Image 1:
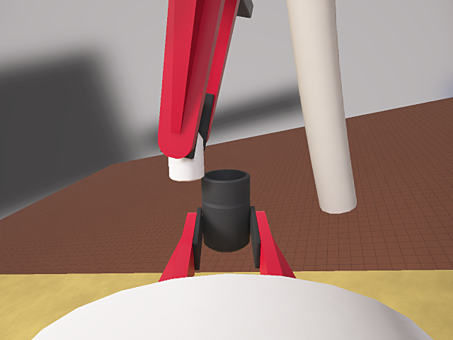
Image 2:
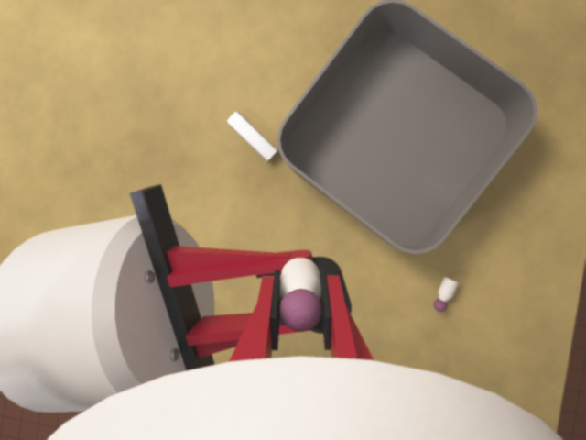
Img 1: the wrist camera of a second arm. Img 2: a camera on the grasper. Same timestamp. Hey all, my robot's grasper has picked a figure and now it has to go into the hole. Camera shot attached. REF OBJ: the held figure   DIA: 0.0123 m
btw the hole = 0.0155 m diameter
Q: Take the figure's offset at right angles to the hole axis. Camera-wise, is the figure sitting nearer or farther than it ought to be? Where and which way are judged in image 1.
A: nearer

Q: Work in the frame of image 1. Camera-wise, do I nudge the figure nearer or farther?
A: farther

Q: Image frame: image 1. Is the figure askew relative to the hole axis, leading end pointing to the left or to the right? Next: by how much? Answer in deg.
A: 0°

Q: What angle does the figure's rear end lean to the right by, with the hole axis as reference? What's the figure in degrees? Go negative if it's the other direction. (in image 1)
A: 0

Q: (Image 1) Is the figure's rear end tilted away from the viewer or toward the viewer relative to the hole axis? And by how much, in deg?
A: 0°

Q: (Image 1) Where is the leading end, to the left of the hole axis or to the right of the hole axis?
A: left

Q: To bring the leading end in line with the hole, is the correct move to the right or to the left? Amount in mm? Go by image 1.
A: right, 14 mm
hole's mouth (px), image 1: (225, 174)
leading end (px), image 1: (187, 176)
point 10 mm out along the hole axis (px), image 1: (224, 148)
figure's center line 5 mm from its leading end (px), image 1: (186, 163)
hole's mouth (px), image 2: (323, 309)
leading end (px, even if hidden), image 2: (300, 275)
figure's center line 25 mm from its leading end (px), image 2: (300, 312)
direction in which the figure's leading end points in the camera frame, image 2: [0.00, -0.23, 0.97]
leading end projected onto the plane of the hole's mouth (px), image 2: (300, 274)
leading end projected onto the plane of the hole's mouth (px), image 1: (187, 179)
